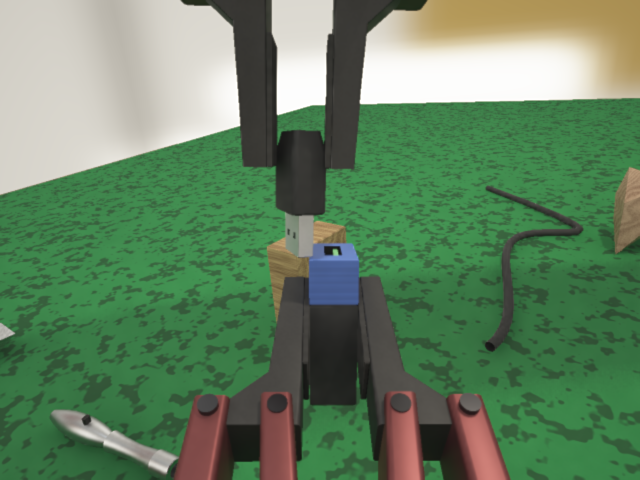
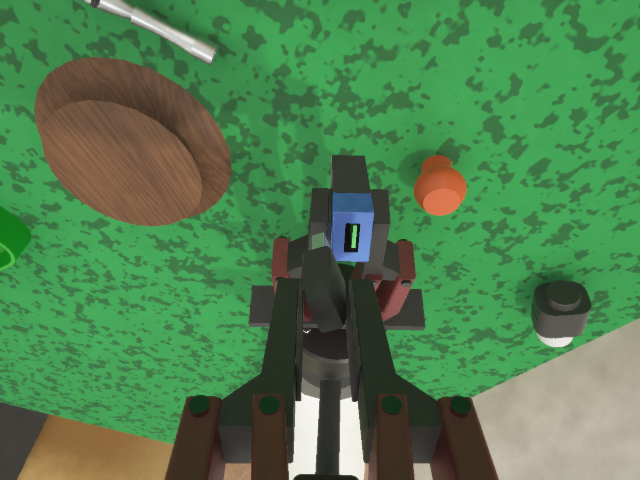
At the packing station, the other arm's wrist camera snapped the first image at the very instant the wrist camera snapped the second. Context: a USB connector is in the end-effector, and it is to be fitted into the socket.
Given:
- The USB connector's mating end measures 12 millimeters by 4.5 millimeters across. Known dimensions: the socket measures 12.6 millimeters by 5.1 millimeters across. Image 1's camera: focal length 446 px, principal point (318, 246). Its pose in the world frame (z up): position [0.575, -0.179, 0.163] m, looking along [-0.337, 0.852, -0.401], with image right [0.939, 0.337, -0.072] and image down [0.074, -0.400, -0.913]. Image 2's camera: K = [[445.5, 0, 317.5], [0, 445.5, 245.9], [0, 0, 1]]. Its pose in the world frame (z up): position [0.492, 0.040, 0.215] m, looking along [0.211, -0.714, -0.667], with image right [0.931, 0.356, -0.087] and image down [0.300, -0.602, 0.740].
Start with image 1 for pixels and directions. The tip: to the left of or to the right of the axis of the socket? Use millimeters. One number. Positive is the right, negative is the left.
-9.9
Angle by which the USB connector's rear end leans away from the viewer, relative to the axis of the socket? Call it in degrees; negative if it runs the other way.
0
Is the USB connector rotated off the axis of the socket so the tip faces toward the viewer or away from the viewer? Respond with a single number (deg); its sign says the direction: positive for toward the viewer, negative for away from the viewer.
0
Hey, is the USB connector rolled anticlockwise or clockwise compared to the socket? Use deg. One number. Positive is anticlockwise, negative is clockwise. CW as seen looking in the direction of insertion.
21
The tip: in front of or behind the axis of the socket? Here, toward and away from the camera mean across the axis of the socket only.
In front
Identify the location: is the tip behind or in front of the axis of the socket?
In front
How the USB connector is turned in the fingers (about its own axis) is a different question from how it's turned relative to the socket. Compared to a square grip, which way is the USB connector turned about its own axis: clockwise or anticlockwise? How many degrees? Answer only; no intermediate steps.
Anticlockwise, 21 deg
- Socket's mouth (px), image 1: (332, 250)
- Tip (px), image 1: (298, 252)
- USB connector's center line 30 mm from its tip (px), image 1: (300, 145)
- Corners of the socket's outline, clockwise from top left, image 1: (323, 245), (340, 245), (342, 255), (324, 255)
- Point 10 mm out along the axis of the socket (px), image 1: (332, 217)
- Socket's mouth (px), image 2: (351, 238)
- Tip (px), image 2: (323, 246)
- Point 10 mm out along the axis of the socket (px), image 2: (353, 255)
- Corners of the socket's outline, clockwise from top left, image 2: (345, 223), (360, 223), (357, 252), (343, 252)
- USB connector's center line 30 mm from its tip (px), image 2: (325, 306)
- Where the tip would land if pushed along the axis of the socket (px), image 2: (323, 246)
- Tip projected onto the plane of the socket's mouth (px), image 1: (298, 253)
